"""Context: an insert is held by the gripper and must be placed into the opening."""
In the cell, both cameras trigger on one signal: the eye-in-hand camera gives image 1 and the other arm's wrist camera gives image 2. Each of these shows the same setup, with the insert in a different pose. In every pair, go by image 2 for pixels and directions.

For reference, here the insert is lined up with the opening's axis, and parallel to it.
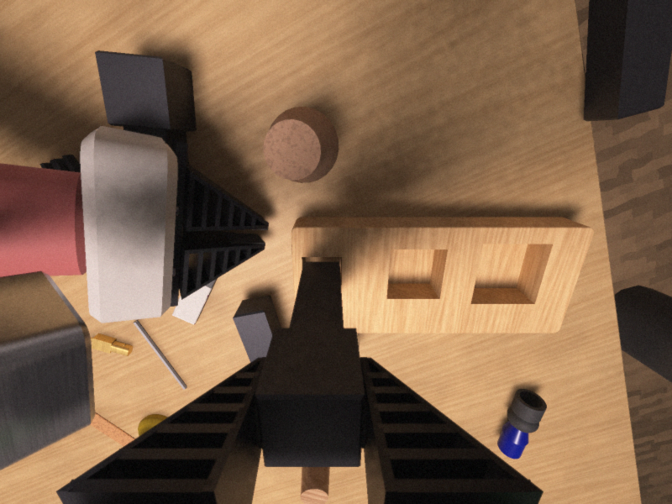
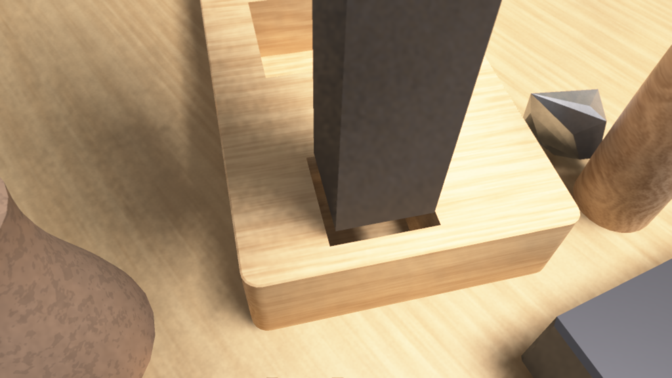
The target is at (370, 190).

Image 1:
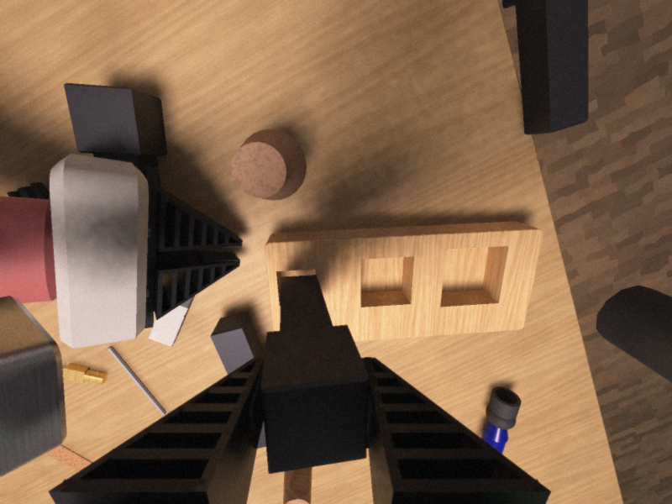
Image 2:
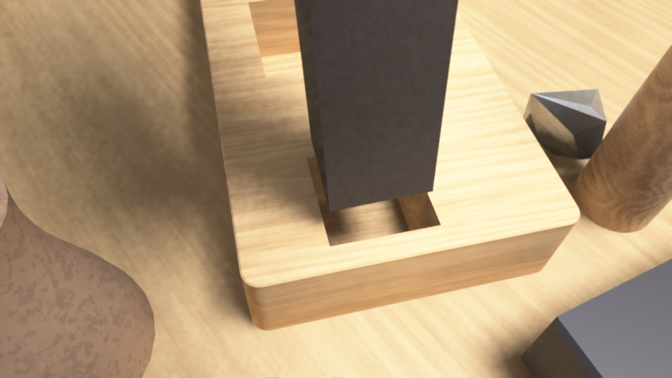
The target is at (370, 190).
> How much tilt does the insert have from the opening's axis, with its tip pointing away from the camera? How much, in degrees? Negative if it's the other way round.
-3.4
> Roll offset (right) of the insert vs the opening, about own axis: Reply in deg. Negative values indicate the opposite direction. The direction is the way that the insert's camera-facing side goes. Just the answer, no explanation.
-1.7
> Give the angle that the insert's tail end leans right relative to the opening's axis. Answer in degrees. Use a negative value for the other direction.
-5.1
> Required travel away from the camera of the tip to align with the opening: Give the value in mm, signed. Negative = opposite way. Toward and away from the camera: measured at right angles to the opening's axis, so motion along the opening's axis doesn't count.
-1.6
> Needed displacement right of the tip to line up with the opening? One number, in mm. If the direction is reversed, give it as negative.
1.1
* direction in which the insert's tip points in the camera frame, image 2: [0.05, 0.65, 0.76]

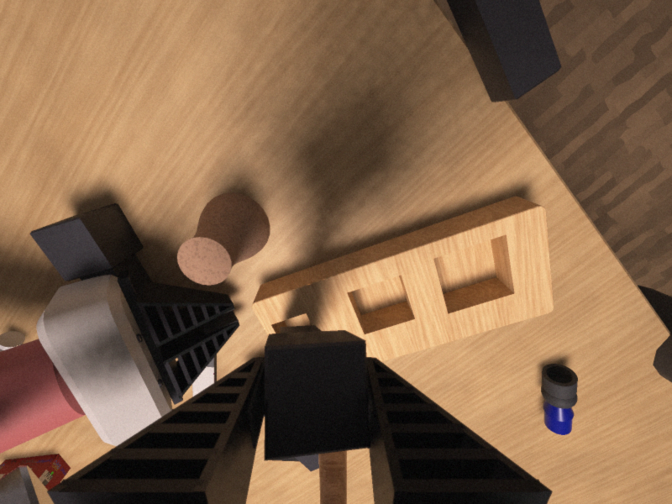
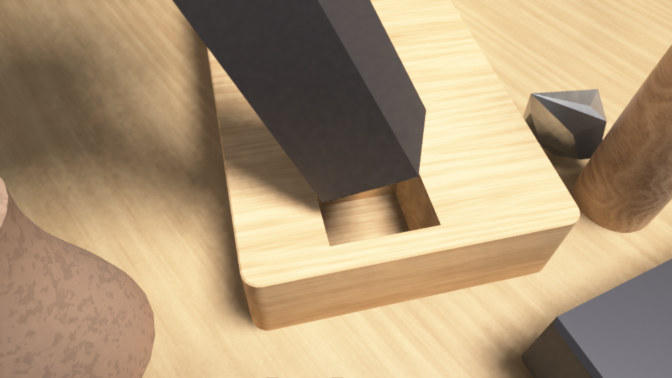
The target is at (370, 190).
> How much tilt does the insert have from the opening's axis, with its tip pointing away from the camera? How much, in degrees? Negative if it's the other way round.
-10.1
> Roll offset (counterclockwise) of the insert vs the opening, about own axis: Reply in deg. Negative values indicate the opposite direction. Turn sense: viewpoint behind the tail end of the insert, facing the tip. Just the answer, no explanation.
-22.1
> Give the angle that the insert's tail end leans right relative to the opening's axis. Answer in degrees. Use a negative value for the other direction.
-32.4
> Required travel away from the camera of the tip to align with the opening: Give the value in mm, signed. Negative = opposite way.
-2.1
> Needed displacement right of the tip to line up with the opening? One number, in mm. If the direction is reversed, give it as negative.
-0.6
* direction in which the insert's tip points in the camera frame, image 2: [0.48, 0.68, 0.54]

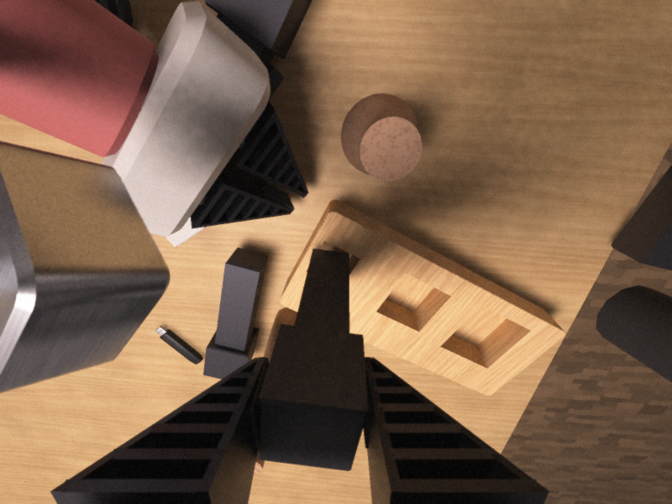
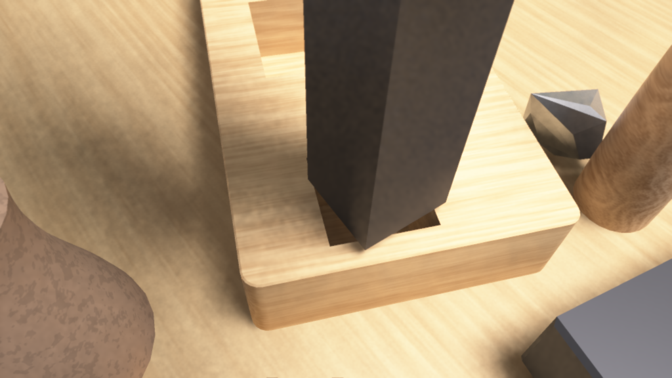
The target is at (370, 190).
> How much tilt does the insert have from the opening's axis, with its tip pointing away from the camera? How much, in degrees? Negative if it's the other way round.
0.0
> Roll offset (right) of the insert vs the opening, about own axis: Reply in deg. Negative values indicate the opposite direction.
20.7
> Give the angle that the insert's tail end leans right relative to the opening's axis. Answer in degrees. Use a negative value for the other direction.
0.0
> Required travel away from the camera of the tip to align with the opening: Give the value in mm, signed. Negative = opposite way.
2.1
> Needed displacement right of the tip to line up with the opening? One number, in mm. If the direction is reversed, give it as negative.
-1.2
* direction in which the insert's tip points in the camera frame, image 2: [-0.03, 0.59, 0.80]

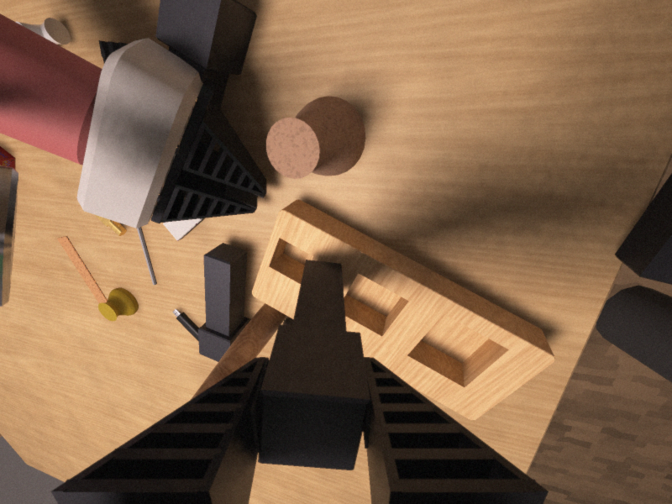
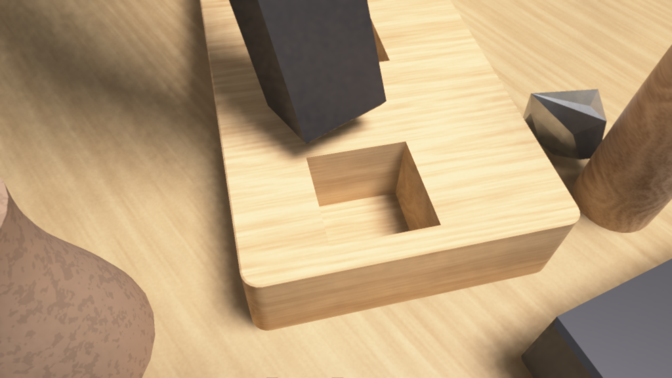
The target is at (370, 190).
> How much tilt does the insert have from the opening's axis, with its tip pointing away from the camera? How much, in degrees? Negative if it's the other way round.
-10.4
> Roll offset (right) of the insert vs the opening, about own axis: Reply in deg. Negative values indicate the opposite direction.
17.1
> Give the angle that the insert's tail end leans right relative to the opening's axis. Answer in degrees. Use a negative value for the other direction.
-15.0
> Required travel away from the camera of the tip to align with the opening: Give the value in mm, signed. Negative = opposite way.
-21.6
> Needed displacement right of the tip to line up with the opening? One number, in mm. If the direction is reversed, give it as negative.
12.4
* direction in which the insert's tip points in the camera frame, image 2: [0.22, 0.72, 0.66]
